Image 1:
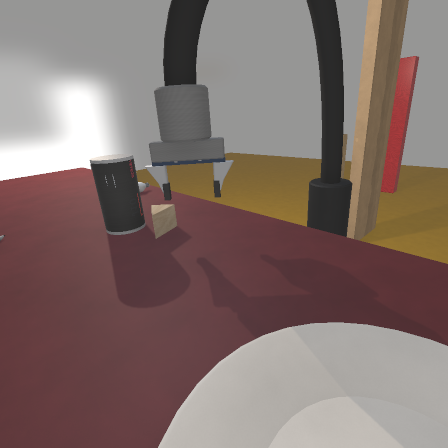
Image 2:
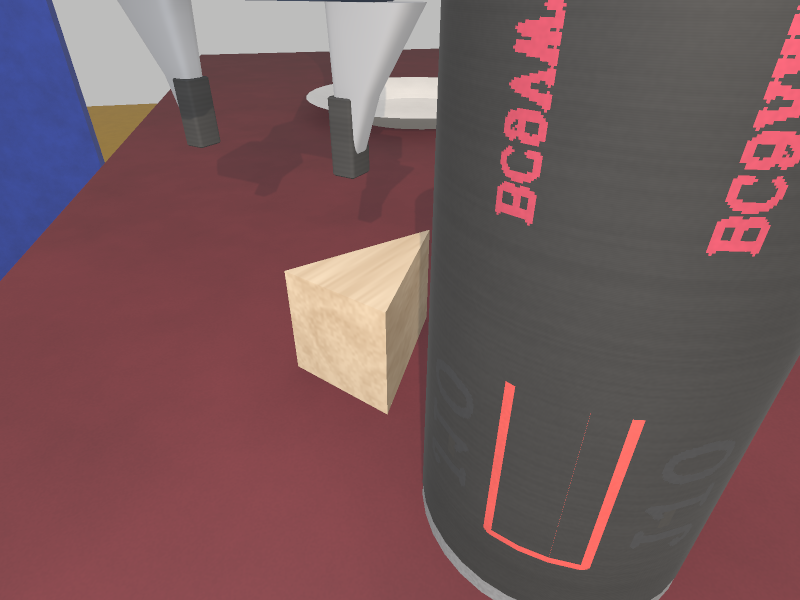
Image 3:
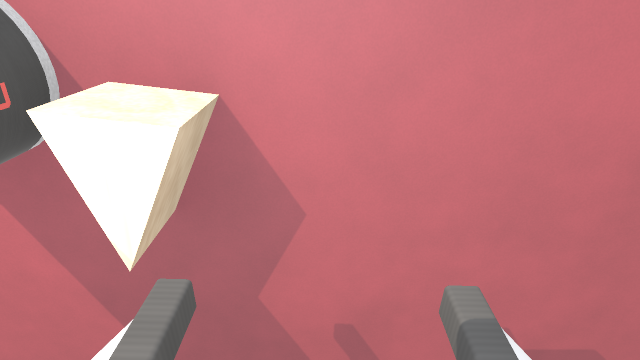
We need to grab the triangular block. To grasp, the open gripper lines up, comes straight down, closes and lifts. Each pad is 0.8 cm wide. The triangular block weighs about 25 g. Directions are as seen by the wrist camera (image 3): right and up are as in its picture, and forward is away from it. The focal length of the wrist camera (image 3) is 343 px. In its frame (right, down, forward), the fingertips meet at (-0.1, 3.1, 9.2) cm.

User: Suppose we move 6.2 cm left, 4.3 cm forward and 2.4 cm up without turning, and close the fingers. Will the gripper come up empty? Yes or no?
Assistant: No
